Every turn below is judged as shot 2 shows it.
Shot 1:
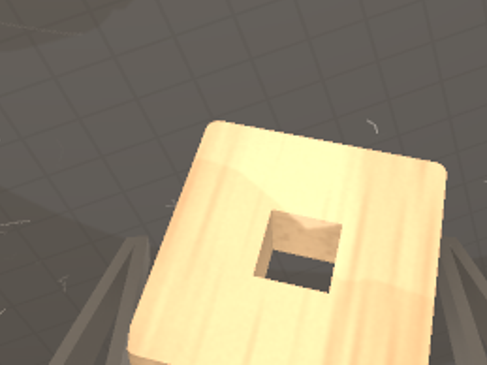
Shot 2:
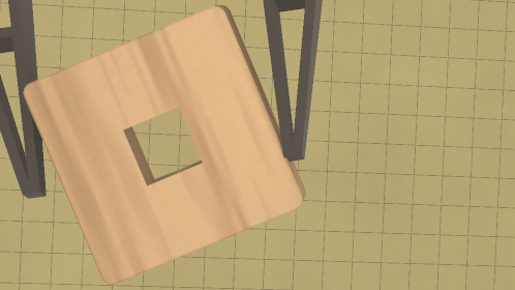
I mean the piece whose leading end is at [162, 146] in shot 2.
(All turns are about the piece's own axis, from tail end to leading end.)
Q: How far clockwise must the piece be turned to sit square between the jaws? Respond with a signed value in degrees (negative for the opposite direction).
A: 14.3
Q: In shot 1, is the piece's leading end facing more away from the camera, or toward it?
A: Away
